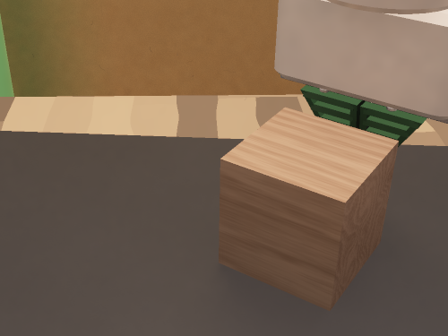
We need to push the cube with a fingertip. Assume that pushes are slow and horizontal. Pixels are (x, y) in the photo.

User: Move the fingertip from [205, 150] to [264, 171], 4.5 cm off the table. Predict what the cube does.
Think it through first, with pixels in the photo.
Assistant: In the photo, it goes mostly right.
The center of mass is at [306, 203]. Projected to the push's height, it's at [309, 172].
The push's line passes below the center of mass.
Pushing right, below the center of mass, turns it counterclockwise.
Answer: It slides, and turns counterclockwise by about 10° (seen from above).
